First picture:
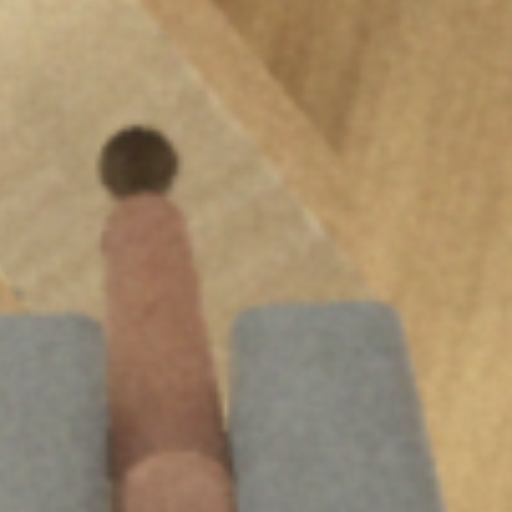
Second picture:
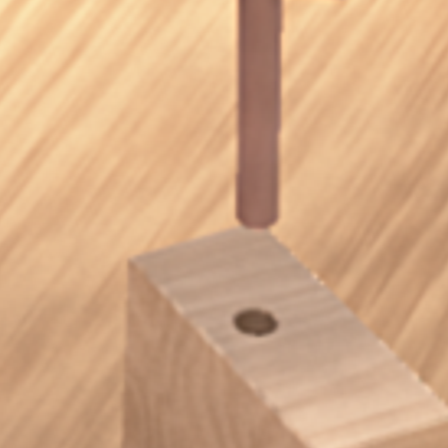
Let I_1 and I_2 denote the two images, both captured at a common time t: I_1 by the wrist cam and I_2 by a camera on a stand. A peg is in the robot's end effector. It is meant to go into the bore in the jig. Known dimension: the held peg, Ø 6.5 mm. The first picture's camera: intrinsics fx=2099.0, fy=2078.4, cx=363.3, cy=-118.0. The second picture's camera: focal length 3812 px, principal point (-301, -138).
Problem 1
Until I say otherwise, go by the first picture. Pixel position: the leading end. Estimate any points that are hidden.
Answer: (145, 233)
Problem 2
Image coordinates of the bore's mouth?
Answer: (137, 166)
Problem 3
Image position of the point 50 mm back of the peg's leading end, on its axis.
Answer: (172, 480)
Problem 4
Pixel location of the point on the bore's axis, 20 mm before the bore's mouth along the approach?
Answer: (136, 237)
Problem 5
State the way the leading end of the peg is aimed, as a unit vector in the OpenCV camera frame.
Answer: [-0.13, -0.10, 0.99]
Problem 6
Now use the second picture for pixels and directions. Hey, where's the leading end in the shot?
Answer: (257, 219)
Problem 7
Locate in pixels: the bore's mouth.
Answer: (256, 321)
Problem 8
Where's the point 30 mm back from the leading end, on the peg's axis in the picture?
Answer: (259, 57)
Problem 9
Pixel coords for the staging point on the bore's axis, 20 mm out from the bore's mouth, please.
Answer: (262, 215)
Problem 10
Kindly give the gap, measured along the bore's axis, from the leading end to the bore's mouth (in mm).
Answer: 19 mm
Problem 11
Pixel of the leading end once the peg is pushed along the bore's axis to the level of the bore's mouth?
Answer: (251, 321)
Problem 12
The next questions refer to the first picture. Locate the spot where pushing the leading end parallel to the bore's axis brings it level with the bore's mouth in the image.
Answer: (145, 165)
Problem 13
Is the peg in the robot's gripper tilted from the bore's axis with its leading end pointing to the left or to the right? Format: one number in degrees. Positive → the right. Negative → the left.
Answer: -2
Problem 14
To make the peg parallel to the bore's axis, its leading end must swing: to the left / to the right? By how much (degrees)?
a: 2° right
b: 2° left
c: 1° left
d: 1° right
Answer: a
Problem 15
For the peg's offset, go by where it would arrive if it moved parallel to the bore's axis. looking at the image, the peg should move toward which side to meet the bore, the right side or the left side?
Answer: the left side
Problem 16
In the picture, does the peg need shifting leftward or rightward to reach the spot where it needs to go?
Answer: It needs shifting leftward.
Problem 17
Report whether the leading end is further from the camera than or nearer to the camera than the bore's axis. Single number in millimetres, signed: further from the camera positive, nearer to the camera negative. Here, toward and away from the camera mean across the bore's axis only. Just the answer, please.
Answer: 0
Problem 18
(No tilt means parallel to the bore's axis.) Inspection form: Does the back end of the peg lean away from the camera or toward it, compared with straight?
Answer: The back end leans 2° toward the camera.
